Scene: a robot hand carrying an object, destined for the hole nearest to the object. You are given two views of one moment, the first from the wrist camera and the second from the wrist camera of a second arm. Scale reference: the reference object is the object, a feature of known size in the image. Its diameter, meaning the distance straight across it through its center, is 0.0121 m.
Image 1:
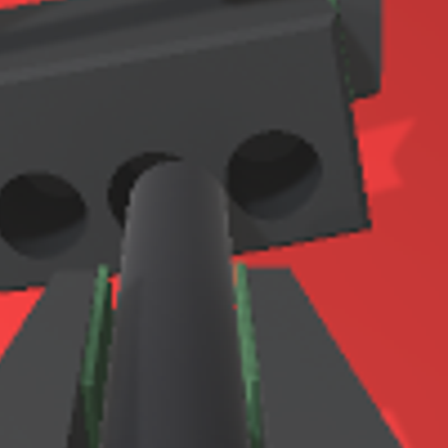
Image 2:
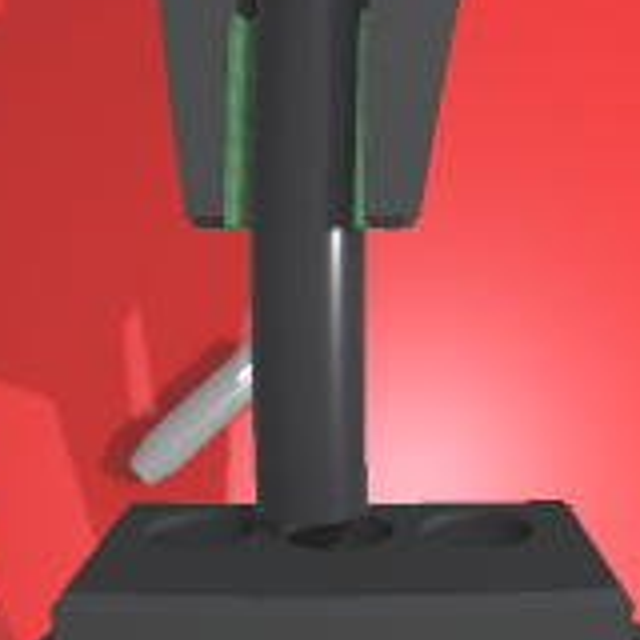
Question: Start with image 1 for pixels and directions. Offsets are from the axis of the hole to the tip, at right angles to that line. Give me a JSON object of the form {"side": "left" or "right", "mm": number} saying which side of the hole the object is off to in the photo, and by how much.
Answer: {"side": "right", "mm": 3}

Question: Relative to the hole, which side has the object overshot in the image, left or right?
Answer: Right
